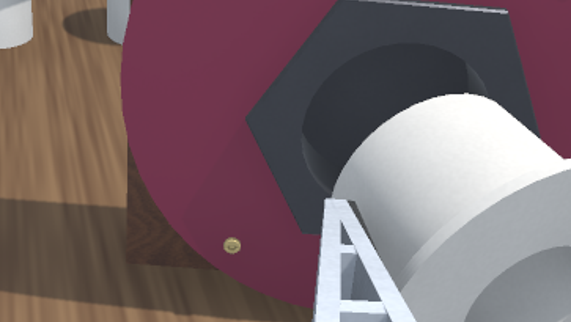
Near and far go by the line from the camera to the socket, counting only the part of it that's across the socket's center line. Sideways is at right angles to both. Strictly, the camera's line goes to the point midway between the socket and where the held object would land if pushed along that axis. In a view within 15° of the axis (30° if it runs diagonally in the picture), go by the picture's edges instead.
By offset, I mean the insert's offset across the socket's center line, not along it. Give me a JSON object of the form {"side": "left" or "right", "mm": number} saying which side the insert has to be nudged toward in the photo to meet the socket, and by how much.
{"side": "left", "mm": 1.2}
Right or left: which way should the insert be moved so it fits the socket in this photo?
left
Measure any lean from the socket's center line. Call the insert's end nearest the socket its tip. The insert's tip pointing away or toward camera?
toward
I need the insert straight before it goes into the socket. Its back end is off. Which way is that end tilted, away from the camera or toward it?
Away from the camera.
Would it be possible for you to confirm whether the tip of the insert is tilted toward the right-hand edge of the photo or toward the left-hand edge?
It is tilted toward the left-hand edge.
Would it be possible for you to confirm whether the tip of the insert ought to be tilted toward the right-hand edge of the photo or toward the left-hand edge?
It ought to be tilted toward the right-hand edge.
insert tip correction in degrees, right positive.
14
